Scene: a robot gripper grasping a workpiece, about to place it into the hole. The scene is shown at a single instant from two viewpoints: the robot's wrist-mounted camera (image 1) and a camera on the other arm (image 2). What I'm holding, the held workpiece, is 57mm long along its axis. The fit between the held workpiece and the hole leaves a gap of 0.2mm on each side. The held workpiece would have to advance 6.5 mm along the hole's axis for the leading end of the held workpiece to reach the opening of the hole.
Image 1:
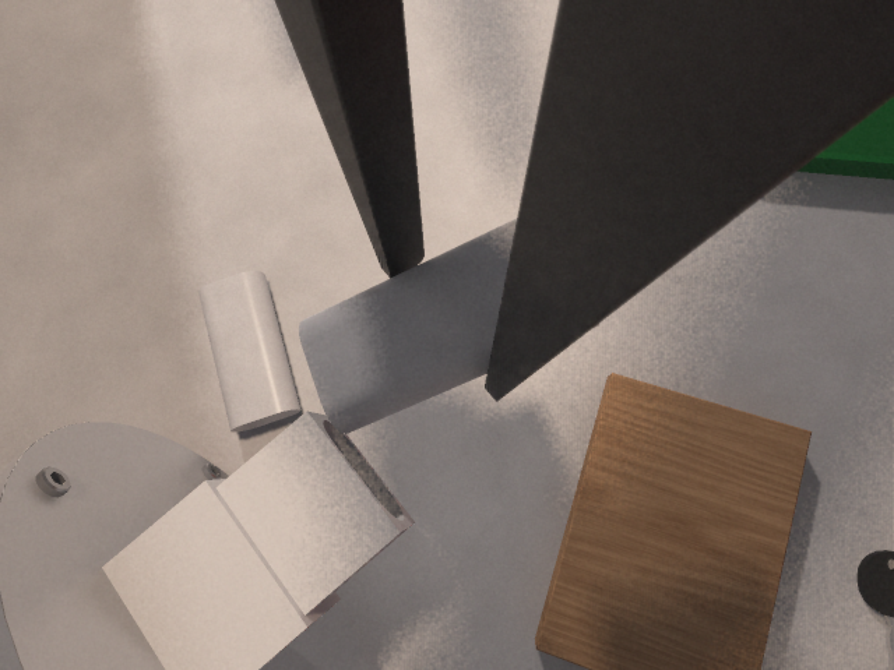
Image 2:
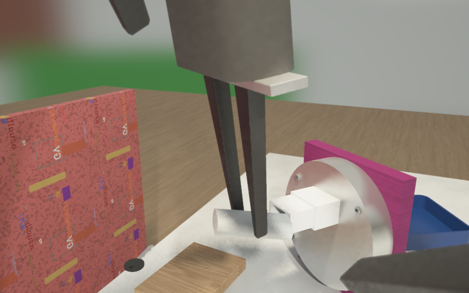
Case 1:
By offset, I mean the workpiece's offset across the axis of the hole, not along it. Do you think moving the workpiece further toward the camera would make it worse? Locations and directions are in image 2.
Yes

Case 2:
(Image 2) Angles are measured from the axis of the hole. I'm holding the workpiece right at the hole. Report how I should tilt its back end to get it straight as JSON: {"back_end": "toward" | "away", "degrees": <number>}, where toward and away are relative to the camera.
{"back_end": "toward", "degrees": 11}

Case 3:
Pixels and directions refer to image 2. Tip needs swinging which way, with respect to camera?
Away from the camera.

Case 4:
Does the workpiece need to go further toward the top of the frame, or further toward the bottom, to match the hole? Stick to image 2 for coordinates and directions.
Further toward the top

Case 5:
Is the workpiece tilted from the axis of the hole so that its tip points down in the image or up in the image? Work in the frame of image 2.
down

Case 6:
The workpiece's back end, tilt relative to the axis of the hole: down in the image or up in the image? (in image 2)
up

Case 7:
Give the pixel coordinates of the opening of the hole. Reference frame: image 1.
x=363, y=469

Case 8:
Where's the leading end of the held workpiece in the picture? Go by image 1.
x=326, y=375

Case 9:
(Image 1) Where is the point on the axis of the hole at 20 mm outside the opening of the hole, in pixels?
x=434, y=408

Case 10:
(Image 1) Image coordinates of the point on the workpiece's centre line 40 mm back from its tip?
x=492, y=300

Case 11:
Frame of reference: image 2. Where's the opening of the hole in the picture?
x=279, y=216

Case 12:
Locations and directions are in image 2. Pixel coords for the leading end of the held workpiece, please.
x=287, y=226

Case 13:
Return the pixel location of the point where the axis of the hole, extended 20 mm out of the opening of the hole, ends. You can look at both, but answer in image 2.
x=258, y=221

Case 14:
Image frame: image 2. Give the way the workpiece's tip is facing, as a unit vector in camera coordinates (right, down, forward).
[0.97, 0.11, 0.20]

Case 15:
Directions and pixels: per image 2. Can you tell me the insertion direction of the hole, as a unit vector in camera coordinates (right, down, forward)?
[0.88, -0.14, 0.45]

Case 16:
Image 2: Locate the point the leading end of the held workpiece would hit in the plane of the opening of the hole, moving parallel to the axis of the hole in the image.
x=294, y=224

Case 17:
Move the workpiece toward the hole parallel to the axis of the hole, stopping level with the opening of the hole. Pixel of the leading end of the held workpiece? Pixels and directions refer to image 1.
x=303, y=395

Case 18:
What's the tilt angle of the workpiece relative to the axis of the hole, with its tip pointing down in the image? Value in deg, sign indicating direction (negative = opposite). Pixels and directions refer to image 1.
-16
